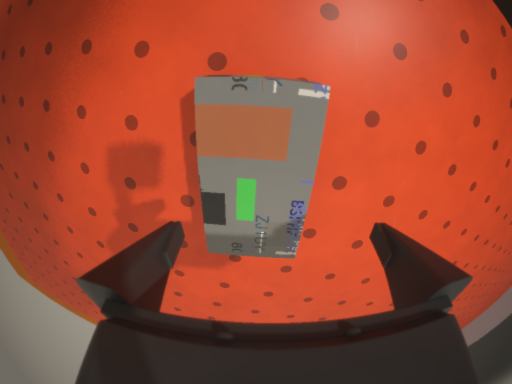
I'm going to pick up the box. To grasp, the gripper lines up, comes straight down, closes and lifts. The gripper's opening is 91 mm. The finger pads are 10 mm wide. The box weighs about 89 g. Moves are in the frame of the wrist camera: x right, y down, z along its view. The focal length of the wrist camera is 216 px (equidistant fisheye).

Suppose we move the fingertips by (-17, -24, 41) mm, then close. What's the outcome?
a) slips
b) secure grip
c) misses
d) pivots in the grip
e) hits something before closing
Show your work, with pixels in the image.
Open fingertips: (179, 181) and (317, 182)
Their height above the table: 34 mm
Way in: clear.
The fingers overlap it by 6 mm from their tips.
Width at the pads: 69 mm
Once gripped, the pads press on it head-on.
Weight: about 89 g
Center of mass: (256, 172), 0 mm horizontally from the middle of where it's gripped
The pads can hold that.
Answer: b
